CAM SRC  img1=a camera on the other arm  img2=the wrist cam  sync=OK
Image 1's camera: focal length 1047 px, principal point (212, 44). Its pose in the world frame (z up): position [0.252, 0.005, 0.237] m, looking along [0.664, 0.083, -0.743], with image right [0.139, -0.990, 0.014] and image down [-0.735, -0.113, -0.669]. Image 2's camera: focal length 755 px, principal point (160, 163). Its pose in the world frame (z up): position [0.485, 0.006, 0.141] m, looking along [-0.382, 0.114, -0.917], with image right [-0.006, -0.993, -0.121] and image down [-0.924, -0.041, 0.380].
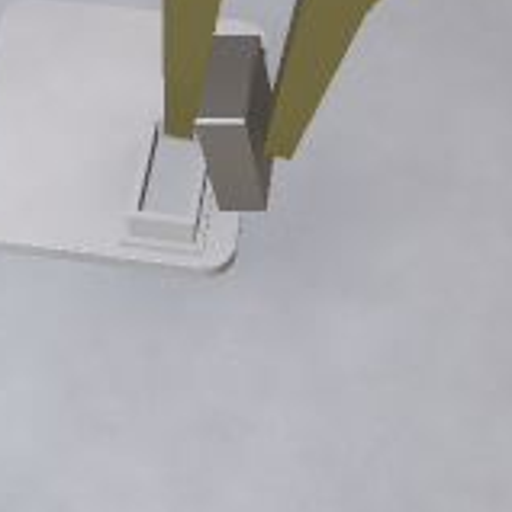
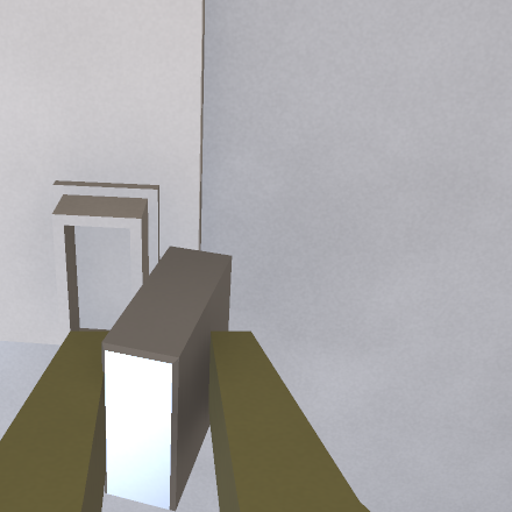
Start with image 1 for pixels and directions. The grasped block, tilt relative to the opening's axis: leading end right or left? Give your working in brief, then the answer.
Leading end at (249, 168)
30 mm back along its center line: (230, 87)
If it were straight, that would be at (255, 93)
The difference has a component of 24.3 px left
At about 4.34 px/mm, that's 24.3 / 4.34 = 5.6 mm
Its rear end leans asin(5.6 / 30) = 11° that way, so its leading end points right
Answer: right
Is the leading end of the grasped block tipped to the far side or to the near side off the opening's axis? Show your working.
If it were straight, the grasped block would be seen about 35° from end-on
It's seen about 40° from end-on
Its rear end leans 40 - 35 = 5° to the far side, so its leading end points to the near side
Answer: near side
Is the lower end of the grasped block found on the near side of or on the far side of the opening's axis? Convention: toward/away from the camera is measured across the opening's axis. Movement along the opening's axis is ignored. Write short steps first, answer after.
Image 1: leading end at (249, 168), opening at (172, 166)
Image 2: leading end at (199, 314), opening at (99, 292)
Let g be the gap along the axis, d the offset away from image 1's camera, and s the offset to the right in image 1
s ≈ 19.7 mm
In image 1 it looks -1.2 mm out along the axis: 0.58 g + 0.81 d - 0.05 s = -1.2
In image 2 it looks -2.3 mm out along the axis: 0.56 g - 0.74 d - 0.37 s = -2.3
Solving: g = 4.4 mm, d = -3.4 mm
Answer: near side
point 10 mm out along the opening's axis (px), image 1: (171, 143)
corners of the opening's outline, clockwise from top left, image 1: (157, 119), (204, 125), (188, 216), (137, 210)
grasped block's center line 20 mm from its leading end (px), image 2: (167, 376)
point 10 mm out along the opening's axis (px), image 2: (88, 321)
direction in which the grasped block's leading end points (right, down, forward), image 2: [0.31, -0.33, 0.89]
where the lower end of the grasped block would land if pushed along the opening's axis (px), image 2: (201, 302)
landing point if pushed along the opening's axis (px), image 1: (249, 178)
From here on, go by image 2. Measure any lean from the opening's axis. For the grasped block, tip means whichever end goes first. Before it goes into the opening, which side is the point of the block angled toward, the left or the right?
It's angled toward the right.
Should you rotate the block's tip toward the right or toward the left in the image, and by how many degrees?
Toward the left, 11°
